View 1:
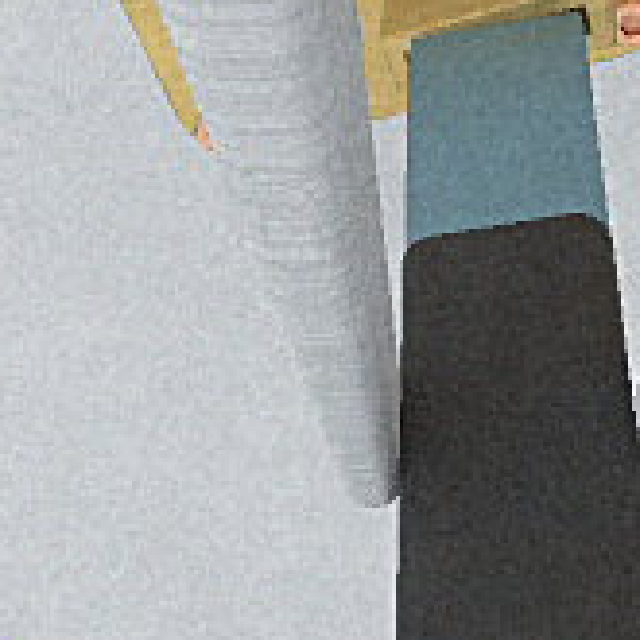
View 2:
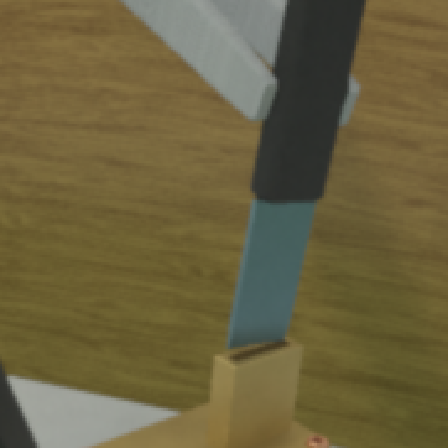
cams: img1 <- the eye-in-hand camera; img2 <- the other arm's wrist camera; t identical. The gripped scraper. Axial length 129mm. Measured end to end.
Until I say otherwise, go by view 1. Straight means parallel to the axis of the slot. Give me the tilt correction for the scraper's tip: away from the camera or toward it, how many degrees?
Away from the camera, 2.5°
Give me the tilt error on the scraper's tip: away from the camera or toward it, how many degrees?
Toward the camera, 2.5°
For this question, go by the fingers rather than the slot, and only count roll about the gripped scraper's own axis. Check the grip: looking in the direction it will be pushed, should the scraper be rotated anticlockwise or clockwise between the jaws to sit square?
It should be rotated clockwise between the jaws.
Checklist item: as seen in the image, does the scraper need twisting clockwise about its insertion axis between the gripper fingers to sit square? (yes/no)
Yes
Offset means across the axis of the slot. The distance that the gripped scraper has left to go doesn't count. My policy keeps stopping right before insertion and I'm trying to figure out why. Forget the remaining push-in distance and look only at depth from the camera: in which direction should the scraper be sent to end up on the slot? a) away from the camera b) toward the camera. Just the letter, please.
a
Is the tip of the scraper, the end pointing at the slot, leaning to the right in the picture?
No
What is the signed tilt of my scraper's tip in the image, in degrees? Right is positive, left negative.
-3.3°
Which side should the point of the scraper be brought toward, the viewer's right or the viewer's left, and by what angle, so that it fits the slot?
The viewer's right, 3.3°
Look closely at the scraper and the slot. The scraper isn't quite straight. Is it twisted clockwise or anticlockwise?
clockwise
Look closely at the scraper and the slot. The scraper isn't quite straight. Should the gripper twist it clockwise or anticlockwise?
anticlockwise
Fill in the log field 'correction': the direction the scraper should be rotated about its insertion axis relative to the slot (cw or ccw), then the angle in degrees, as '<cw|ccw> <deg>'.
ccw 7.1
